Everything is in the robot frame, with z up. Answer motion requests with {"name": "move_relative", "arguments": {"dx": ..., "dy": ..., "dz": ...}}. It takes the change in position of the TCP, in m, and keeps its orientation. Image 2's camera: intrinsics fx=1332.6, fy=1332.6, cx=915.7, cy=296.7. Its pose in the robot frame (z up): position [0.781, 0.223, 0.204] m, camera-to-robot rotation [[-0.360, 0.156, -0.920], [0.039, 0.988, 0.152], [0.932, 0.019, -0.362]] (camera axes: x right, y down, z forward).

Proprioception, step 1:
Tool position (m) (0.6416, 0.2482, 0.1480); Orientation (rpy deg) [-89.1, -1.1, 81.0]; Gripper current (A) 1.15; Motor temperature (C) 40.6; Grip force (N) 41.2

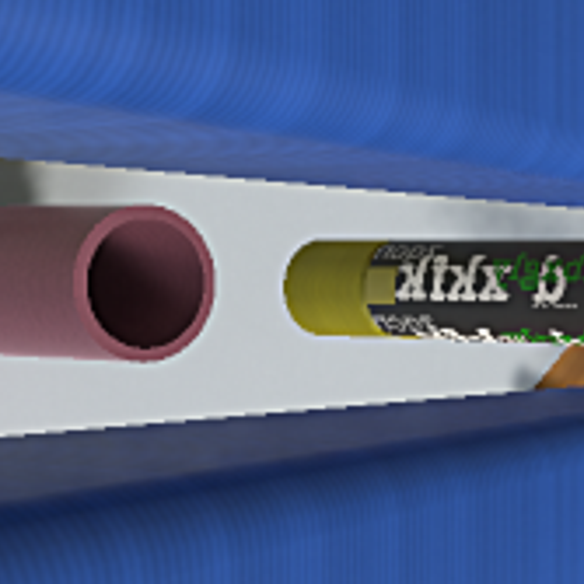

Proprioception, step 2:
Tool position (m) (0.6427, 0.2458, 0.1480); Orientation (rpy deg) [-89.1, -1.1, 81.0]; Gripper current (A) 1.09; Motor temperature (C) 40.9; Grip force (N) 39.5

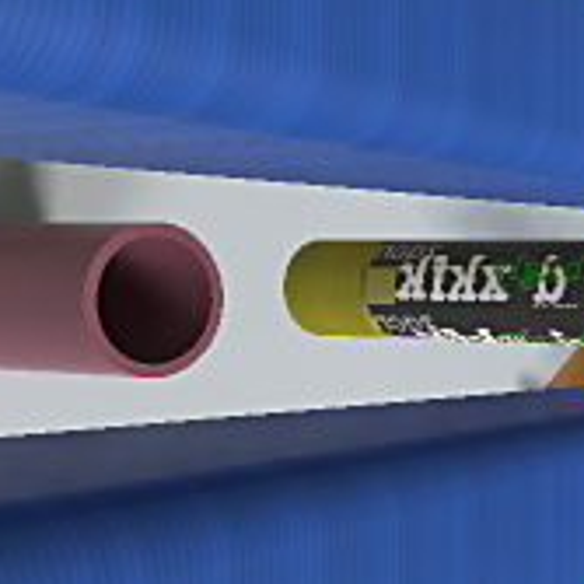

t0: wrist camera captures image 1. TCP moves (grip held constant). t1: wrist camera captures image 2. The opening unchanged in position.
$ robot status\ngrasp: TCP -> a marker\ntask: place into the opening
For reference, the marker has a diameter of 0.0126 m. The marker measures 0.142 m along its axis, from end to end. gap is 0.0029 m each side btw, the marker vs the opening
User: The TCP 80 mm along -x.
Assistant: {"name": "move_relative", "arguments": {"dx": -0.0800, "dy": 0.0000, "dz": 0.0000}}
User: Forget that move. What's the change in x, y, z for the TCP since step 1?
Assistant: (0.0011, -0.0024, 0.0000)
